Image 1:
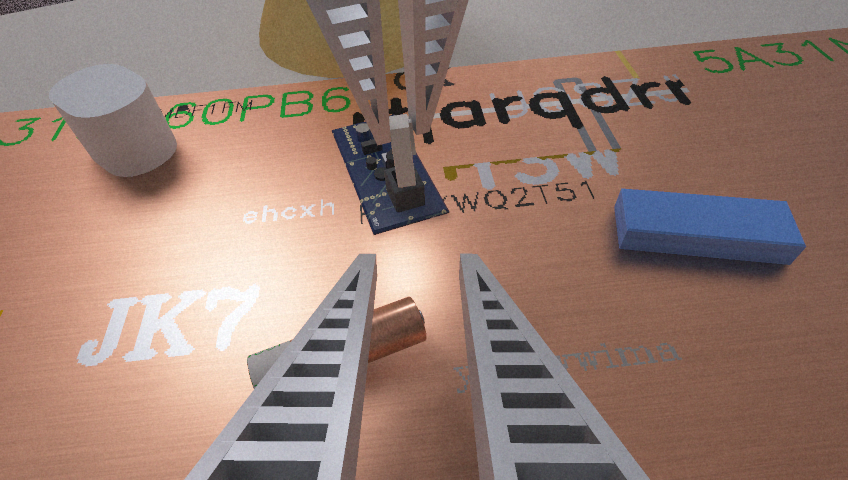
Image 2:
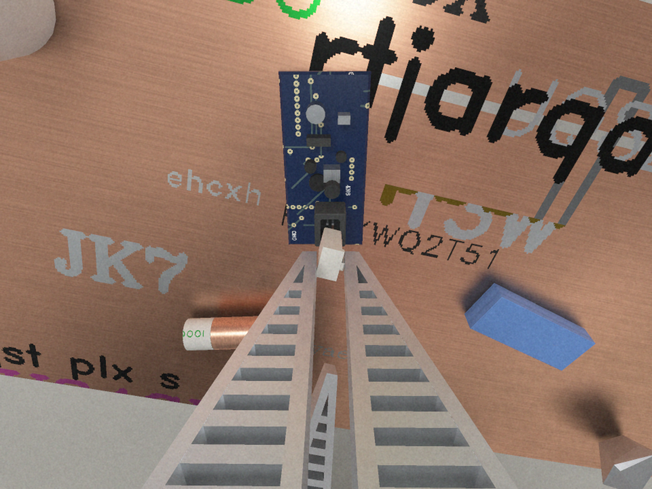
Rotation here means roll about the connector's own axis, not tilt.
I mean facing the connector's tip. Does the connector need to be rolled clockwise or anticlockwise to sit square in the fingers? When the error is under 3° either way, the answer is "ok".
clockwise
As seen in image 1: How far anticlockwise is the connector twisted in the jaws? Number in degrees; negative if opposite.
-14.1
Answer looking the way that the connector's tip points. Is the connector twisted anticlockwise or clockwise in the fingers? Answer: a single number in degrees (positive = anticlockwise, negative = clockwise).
-14.1
